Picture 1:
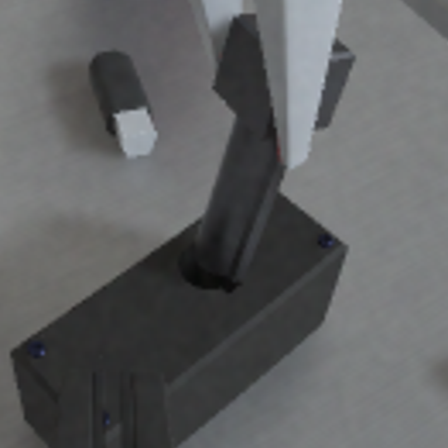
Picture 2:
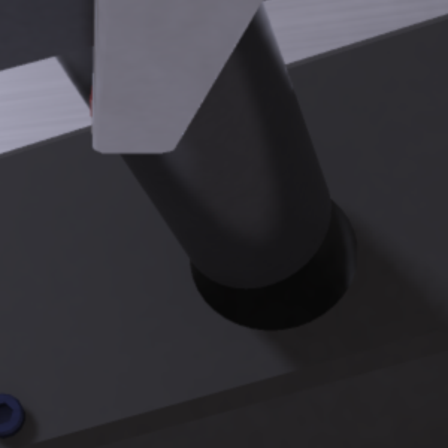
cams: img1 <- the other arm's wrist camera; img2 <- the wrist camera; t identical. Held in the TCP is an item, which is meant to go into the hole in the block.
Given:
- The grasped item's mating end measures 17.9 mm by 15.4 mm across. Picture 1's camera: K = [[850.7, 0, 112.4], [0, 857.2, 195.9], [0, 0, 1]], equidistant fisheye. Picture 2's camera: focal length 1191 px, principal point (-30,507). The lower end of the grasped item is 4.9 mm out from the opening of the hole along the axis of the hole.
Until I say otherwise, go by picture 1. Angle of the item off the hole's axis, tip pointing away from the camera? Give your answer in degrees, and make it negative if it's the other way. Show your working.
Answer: Tip at (218,256)
50 mm back along its center line: (268,114)
If it were straight, that would be at (235,131)
The difference has a component of 24.6 px farther from the camera
At about 2.84 px/mm, that's 24.6 / 2.84 = 8.7 mm
Its top leans asin(8.7 / 50) = 10° that way, so its tip points closer to the camera
Answer: -10
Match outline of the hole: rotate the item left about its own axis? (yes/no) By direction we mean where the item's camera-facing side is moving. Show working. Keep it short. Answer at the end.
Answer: Across its tip, its midline runs from (202,236) to (234,277)
Matched to the hole, that would run from (197,238) to (239,275)
So it's rolled about 13° left
Answer: No
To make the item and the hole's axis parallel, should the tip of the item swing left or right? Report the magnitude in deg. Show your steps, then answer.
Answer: Tip at (218,256)
50 mm back along its center line: (268,114)
If it were straight, that would be at (235,131)
The difference has a component of 31.1 px right
At about 4.07 px/mm, that's 31.1 / 4.07 = 7.6 mm
Its top leans asin(7.6 / 50) = 9° that way, so its tip points left
Answer: 9° right
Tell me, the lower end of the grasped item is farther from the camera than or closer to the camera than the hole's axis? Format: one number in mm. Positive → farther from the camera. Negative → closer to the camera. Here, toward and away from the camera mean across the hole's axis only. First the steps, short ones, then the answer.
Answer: Picture 1: tip at (218,256), hole at (208,264)
Picture 2: tip at (255,219), hole at (272,254)
Let g be the gap along the axis, d the offset away from picture 1's camera, and s the offset to the right in picture 1
s ≈ 2.5 mm
In picture 1 it looks 2.7 mm out along the axis: 0.59 g + 0.8 d - 0.01 s = 2.7
In picture 2 it looks 3.5 mm out along the axis: 0.44 g - 0.78 d + 0.45 s = 3.5
Solving: g = 5.0 mm, d = -0.2 mm
Answer: -0.2
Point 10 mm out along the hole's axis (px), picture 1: (211,243)
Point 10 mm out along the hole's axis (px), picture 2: (276,209)
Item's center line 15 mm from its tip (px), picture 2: (222,154)
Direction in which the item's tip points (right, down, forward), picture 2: [0.42, 0.19, 0.89]
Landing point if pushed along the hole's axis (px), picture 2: (254,241)
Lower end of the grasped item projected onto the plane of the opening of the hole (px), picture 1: (216,266)
